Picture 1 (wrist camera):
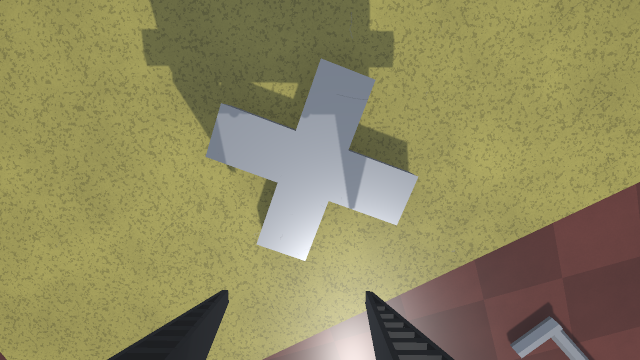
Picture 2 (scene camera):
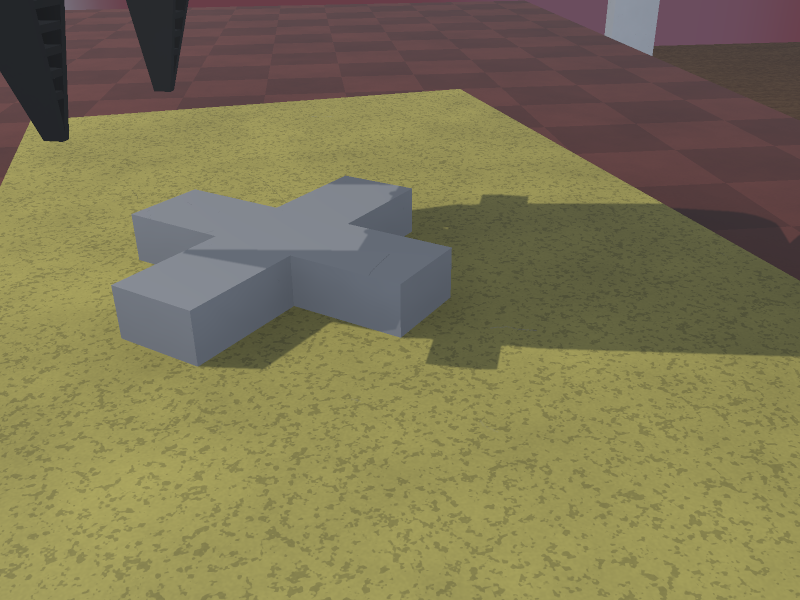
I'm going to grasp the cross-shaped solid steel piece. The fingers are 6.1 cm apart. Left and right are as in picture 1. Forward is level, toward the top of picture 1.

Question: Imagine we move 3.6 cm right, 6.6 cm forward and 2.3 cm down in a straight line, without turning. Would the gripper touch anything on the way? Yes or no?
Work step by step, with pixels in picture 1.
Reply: Path of the gripper's tip: (296, 296) to (372, 144)
Height above the table: 4.9 cm to 2.6 cm
Nothing is in the way.
Answer: No
